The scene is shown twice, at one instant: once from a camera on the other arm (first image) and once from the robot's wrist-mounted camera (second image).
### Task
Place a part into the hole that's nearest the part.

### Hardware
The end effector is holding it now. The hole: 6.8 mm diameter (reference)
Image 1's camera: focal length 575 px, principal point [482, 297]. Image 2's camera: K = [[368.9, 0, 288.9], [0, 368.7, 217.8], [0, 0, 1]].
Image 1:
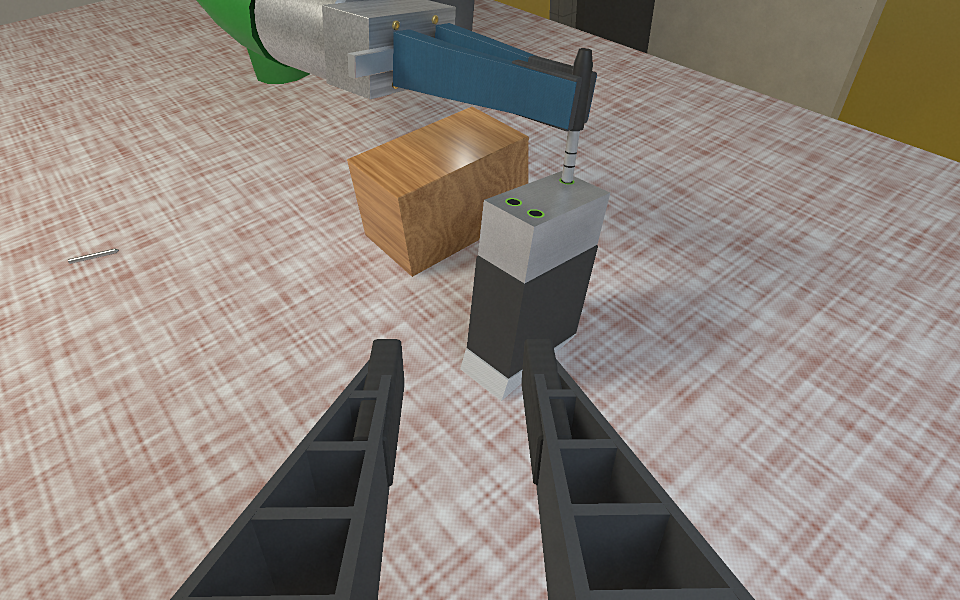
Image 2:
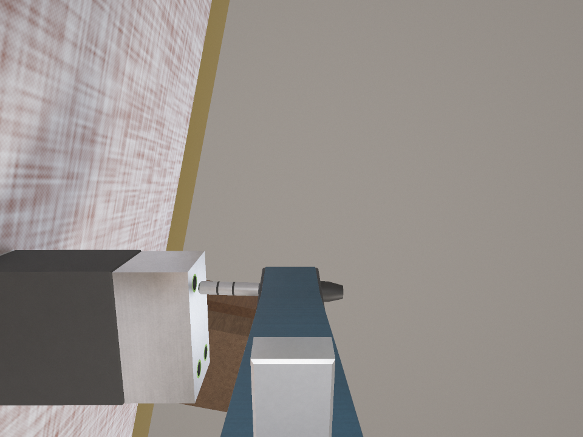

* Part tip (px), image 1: [566, 181]
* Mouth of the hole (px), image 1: [566, 181]
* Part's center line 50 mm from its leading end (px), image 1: [579, 89]
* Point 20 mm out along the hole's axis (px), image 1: [573, 147]
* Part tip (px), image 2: [199, 287]
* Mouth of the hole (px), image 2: [194, 283]
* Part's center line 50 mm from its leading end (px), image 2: [302, 290]
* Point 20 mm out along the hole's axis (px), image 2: [236, 283]
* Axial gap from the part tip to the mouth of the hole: 1.7 mm
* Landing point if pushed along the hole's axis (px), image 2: [195, 287]
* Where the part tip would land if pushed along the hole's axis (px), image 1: [566, 183]
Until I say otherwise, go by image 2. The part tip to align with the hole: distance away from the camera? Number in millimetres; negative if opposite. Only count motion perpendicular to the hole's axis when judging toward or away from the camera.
-3.1
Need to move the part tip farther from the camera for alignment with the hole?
No
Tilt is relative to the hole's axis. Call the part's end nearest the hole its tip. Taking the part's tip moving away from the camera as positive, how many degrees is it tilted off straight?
3°
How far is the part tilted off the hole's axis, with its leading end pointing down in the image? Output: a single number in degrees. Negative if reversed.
-2
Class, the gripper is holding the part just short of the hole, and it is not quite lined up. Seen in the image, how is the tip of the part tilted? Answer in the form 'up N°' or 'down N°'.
up 2°
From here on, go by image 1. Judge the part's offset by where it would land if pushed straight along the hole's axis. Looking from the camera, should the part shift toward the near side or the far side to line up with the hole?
Far side
